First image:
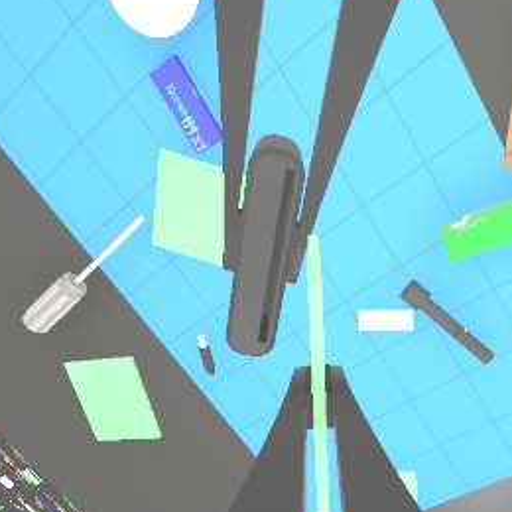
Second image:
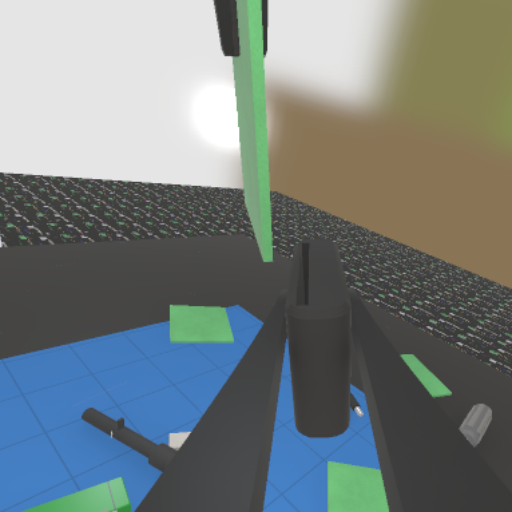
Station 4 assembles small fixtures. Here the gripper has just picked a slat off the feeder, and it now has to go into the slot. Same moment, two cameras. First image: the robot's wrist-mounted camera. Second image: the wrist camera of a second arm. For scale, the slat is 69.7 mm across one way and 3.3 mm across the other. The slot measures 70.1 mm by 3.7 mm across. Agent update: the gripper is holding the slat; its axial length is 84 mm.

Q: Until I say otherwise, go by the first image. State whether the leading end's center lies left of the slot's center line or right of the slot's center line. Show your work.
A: Leading end at (316, 325), slot at (275, 263)
Gap along the axis ≈ 12.3 mm
Pushed straight in, it lands at (315, 313)
Its miss has a component of 37.3 px right
Scale that way ≈ 2.43 px/mm
Offset = 37.3 / 2.43 = 15.3 mm
=> Right
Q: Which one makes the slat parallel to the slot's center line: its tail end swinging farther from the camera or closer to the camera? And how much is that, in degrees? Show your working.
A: If it were straight, the slat would be seen about 23° from end-on
It's seen about 16° from end-on
Its tail end leans 23 - 16 = 7° closer to the camera, so its leading end points farther from the camera
=> Farther, 7°
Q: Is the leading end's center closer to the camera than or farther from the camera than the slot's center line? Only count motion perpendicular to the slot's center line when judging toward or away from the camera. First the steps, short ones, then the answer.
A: The first image: leading end at (316, 325), slot at (275, 263)
The second image: leading end at (256, 226), slot at (304, 267)
Let g be the gap along the axis, d the offset away from the first image's camera, and s the offset to the right in the first image
s ≈ 15.3 mm
In the first image it looks 22.4 mm out along the axis: 0.29 g + 0.95 d - 0.12 s = 22.4
In the second image it looks 17.7 mm out along the axis: 0.94 g + 0.33 d - 0.06 s = 17.7
Solving: g = 12.2 mm, d = 21.8 mm
=> Farther
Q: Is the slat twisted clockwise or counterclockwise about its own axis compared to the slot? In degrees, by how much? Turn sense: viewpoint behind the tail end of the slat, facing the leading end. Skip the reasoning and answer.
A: Counterclockwise, 14°
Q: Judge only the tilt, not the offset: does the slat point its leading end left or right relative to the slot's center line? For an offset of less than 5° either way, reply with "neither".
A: neither
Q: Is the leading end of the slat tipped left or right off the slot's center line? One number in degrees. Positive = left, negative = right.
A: -2
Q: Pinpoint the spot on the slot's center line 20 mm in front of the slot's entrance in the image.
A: (274, 279)
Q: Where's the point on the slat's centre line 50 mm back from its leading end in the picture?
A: (318, 369)
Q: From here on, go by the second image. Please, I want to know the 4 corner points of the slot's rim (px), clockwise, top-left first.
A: (301, 242), (309, 242), (307, 305), (296, 305)
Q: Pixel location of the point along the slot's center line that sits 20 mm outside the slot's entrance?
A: (301, 215)
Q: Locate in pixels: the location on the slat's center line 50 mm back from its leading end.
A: (246, 85)
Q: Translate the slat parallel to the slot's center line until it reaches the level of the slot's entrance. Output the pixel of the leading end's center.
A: (259, 255)
